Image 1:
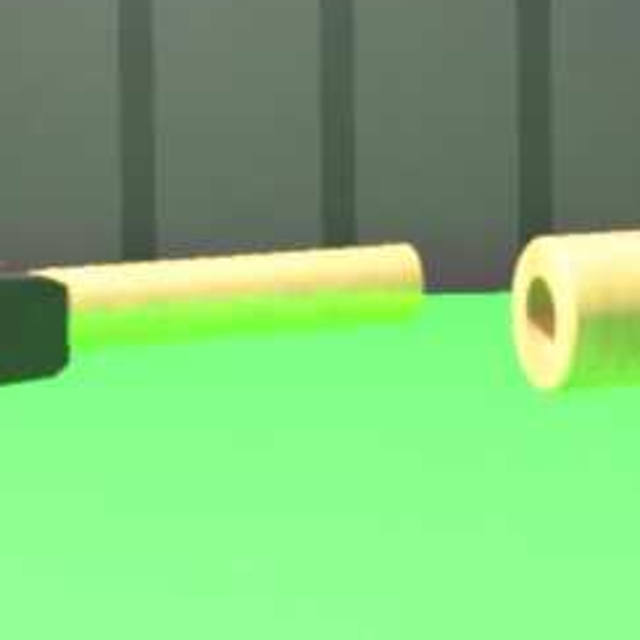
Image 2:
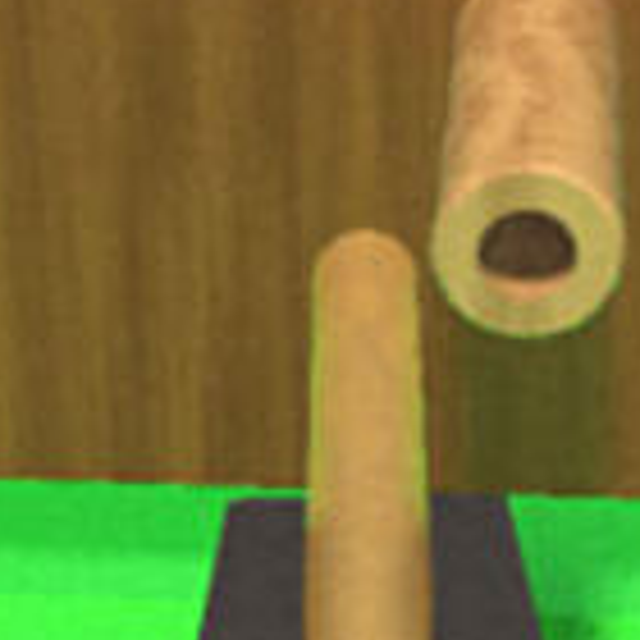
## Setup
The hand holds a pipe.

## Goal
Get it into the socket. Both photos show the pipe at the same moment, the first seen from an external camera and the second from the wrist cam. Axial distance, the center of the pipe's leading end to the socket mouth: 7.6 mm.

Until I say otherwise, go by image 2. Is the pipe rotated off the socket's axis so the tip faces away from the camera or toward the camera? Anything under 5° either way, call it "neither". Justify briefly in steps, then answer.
If it were straight, the pipe would be seen about 27° from end-on
It's seen about 27° from end-on
Its back end leans 27 - 27 = 0°
Answer: neither

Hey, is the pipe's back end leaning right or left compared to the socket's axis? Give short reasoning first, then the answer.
Tip at (364, 277)
30 mm back along its center line: (367, 540)
If it were straight, that would be at (324, 539)
The difference has a component of 43.4 px right
At about 19.14 px/mm, that's 43.4 / 19.14 = 2.3 mm
Its back end leans asin(2.3 / 30) = 4° that way, so its tip points left
Answer: right

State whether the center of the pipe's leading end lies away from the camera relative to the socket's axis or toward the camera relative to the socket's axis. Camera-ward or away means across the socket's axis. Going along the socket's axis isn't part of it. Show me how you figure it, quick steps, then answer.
Image 2: tip at (364, 277), socket at (527, 255)
Image 1: tip at (406, 284), socket at (540, 315)
Let g be the gap along the axis, d the offset away from image 2's camera, and s the offset to the right in image 2
s ≈ -10.0 mm
In image 2 it looks 1.7 mm out along the axis: 0.45 g + 0.89 d + 0.06 s = 1.7
In image 1 it looks 10.7 mm out along the axis: 0.92 g + 0.08 d - 0.38 s = 10.7
Solving: g = 7.6 mm, d = -1.3 mm
Answer: toward
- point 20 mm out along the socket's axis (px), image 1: (298, 334)
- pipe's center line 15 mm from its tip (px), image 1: (231, 297)
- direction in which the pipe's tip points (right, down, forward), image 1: [0.84, -0.02, 0.54]
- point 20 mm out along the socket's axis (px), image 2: (520, 410)
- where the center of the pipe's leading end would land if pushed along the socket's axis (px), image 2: (373, 223)
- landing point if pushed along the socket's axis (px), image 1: (493, 278)

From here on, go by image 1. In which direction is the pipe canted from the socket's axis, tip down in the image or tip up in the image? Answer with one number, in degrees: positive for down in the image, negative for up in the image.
-1
